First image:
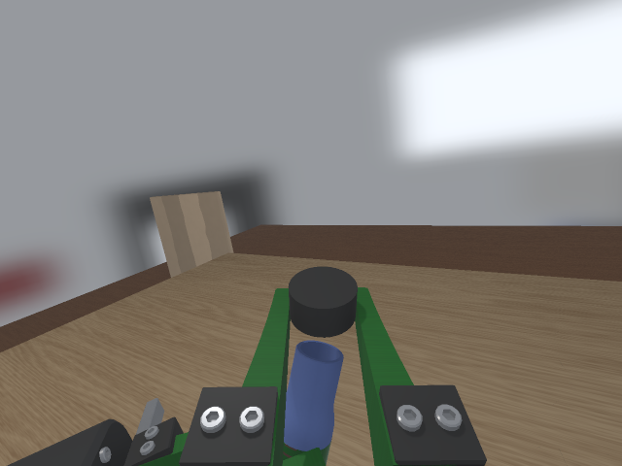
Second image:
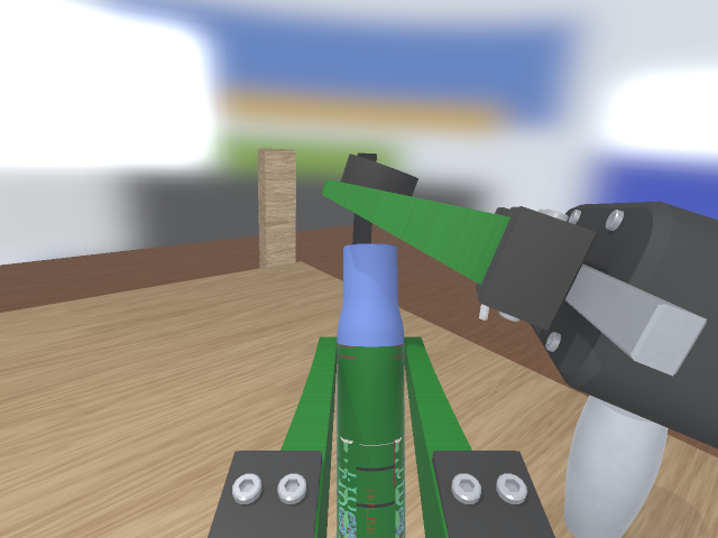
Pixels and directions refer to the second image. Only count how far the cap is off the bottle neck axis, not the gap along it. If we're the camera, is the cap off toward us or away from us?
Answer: toward us
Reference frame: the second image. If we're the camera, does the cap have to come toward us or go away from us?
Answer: away from us
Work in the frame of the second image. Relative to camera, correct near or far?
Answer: Far
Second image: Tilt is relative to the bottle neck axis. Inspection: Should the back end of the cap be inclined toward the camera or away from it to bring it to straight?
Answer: The back end should be inclined 16.8° away from the camera.
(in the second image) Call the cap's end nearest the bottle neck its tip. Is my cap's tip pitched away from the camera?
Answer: Yes.
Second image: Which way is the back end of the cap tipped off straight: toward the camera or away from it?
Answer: The back end is tipped toward the camera.
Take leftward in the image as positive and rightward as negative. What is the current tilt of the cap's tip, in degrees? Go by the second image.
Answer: 19.8°
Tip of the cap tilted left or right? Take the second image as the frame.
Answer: Left
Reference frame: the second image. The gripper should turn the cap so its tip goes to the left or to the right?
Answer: So the tip goes to the right.
